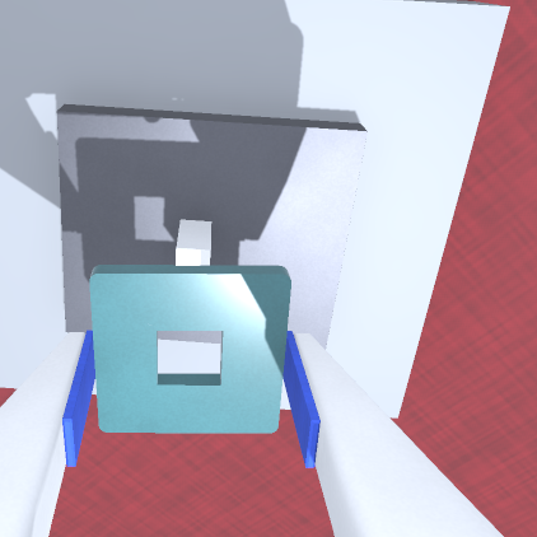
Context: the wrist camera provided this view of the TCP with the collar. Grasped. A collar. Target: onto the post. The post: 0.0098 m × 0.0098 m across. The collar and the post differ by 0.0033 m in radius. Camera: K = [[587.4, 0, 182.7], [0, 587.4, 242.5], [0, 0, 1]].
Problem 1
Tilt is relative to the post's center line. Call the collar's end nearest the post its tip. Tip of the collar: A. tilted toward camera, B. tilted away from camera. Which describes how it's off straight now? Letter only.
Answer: B

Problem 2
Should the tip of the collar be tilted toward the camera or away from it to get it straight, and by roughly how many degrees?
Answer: Toward the camera, 2°

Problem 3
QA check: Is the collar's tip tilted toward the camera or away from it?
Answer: The tip is tilted 2° away from the camera.

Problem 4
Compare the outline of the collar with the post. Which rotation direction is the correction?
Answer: Clockwise

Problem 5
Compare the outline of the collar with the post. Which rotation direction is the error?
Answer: Counterclockwise

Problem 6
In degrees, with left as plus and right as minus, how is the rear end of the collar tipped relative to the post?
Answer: -3°

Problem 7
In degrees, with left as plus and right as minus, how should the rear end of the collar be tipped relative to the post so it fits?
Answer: +3°

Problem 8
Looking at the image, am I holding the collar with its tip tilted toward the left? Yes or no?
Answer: Yes

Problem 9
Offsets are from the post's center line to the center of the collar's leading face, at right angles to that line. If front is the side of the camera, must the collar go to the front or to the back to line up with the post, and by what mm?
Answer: To the front, 12 mm.

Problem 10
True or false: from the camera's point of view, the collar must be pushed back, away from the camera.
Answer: False

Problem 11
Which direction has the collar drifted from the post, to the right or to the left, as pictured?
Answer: It has drifted to the right.

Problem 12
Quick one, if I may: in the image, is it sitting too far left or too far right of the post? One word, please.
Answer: right

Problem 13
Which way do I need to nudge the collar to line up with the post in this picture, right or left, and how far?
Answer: Left, 1 mm
